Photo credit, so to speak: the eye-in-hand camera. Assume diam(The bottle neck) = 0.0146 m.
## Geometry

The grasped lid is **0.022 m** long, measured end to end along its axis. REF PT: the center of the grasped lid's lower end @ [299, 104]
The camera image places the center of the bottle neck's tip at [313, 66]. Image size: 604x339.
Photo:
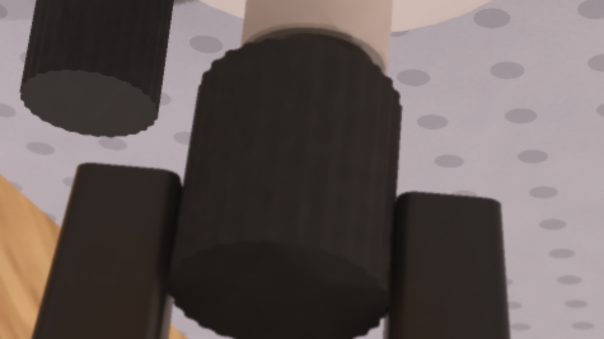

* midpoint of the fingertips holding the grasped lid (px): [288, 201]
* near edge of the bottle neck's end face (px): [317, 26]
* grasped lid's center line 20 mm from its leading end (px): [279, 282]
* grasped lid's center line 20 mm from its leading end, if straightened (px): [281, 297]
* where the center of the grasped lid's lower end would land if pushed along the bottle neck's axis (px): [303, 66]

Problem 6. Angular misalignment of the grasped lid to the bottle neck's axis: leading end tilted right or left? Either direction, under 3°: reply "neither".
neither

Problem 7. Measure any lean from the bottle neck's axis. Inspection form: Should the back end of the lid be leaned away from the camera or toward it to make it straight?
The back end should be leaned 8.7° away from the camera.

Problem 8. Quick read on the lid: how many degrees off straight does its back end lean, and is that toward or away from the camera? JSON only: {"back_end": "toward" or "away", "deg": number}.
{"back_end": "toward", "deg": 8.7}
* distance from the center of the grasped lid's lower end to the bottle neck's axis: 1.0 mm
